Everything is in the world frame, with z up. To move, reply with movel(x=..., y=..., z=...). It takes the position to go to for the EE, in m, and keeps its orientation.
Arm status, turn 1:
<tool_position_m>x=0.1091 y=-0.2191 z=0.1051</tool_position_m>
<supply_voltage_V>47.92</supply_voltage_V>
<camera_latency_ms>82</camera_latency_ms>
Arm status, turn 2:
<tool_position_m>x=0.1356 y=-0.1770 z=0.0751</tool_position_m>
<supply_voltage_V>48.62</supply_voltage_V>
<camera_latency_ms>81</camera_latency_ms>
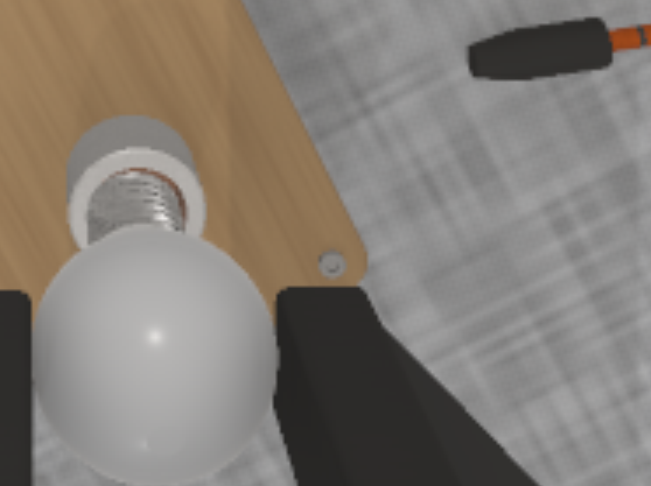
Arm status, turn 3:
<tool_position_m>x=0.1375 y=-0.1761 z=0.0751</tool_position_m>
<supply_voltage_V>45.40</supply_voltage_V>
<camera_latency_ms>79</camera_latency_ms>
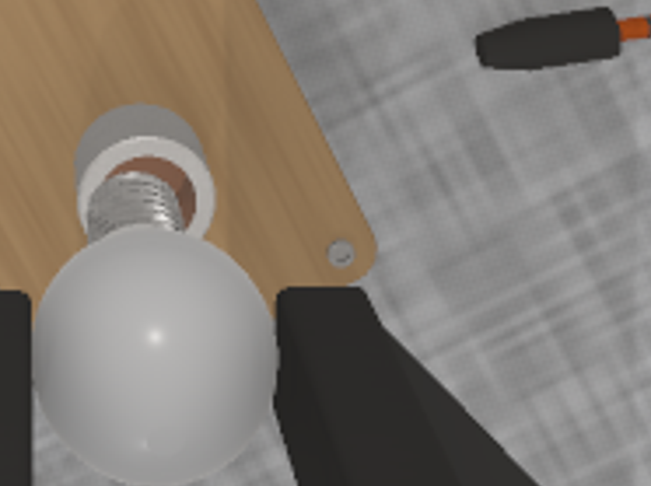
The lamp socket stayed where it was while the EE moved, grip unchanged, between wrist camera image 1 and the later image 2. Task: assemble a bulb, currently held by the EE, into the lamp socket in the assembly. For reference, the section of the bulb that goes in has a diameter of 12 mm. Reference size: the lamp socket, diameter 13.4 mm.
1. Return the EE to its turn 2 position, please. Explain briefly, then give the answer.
Now at x=0.1375 y=-0.1761 z=0.0751
Move by x=-0.0019 y=-0.0009 z=0.0000
x: 0.1375 - 0.0019 = 0.1356
y: -0.1761 - 0.0009 = -0.1770
z: 0.0751 + 0.0000 = 0.0751
Answer: movel(x=0.1356, y=-0.1770, z=0.0751)

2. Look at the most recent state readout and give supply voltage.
45.40 V
